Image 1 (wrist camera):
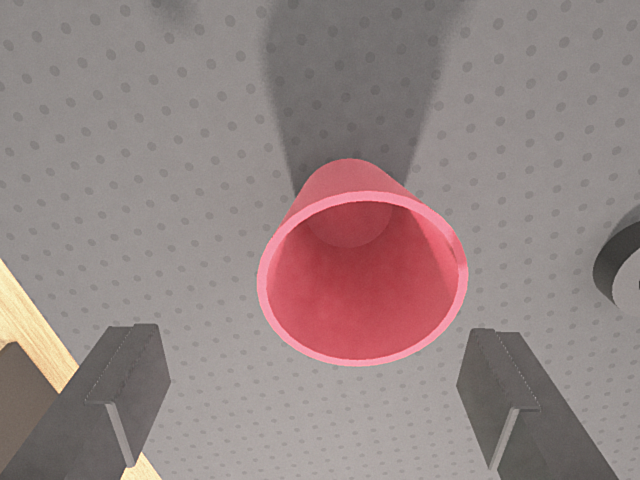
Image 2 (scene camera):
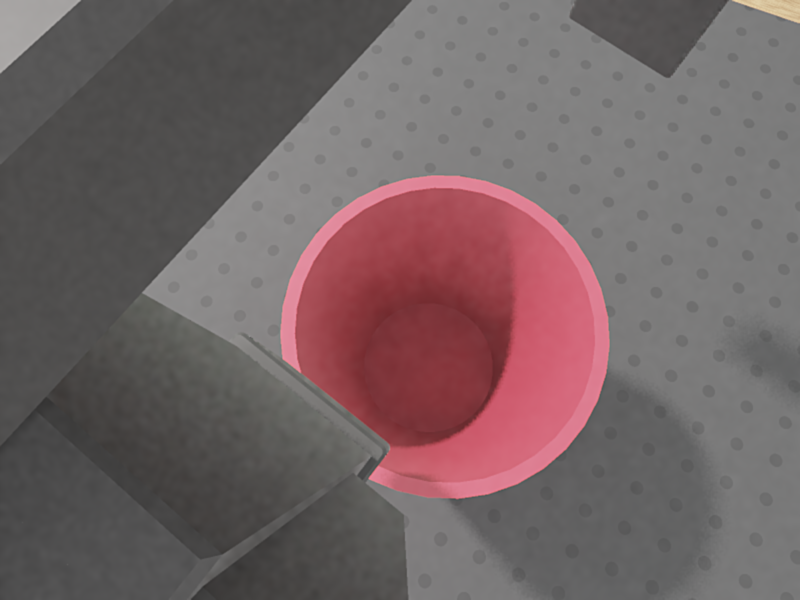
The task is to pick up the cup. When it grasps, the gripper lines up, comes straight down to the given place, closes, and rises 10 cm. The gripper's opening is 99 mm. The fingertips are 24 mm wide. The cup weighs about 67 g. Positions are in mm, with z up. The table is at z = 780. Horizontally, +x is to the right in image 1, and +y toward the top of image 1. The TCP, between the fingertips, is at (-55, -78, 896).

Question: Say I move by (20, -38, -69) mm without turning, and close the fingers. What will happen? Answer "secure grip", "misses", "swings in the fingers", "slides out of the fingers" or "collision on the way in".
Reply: slides out of the fingers

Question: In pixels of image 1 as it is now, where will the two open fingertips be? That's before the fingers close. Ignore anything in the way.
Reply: (261, 314) and (444, 316)

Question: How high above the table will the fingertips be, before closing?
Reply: 47 mm
